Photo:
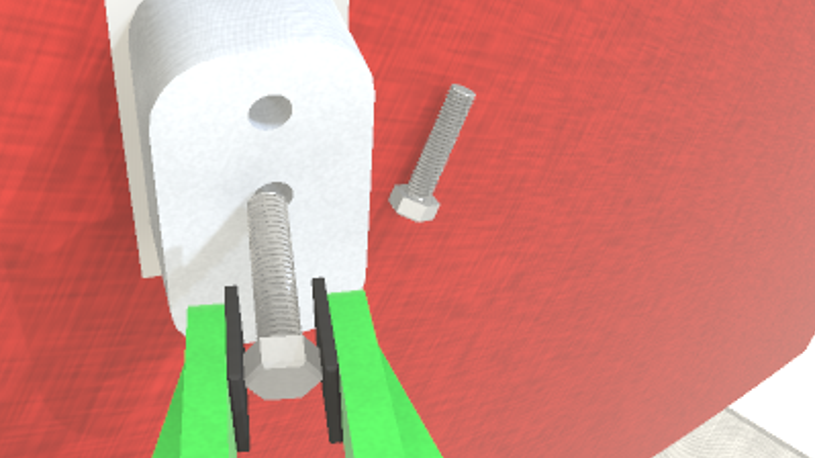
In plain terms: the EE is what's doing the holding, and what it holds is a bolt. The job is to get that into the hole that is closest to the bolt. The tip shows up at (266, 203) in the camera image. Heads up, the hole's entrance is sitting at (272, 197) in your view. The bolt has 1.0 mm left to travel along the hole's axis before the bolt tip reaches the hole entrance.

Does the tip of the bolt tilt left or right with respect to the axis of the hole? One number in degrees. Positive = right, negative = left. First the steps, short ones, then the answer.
Tip at (266, 203)
30 mm back along its center line: (283, 383)
If it were straight, that would be at (322, 364)
The difference has a component of 43.7 px left
At about 8.0 px/mm, that's 43.7 / 8.0 = 5.5 mm
Its rear end leans asin(5.5 / 30) = 11° that way, so its tip points right
Answer: 11
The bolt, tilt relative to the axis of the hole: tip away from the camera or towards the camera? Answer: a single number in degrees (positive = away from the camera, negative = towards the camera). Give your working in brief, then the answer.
If it were straight, the bolt would be seen about 46° from end-on
It's seen about 51° from end-on
Its rear end leans 51 - 46 = 5° away from the camera, so its tip points towards the camera
Answer: -5
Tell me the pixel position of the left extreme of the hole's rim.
(252, 204)
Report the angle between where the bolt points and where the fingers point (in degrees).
20°
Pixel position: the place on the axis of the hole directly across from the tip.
(274, 202)
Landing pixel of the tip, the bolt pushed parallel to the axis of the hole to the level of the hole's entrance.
(265, 199)
